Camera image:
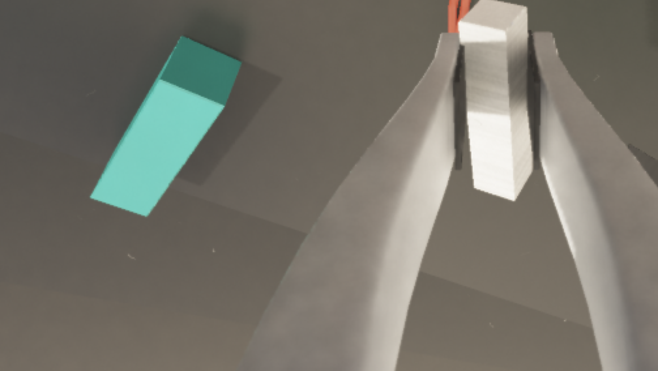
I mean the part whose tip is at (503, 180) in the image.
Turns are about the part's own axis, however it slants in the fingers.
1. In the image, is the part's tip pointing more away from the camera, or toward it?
away
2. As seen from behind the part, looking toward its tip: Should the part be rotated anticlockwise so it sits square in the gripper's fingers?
yes
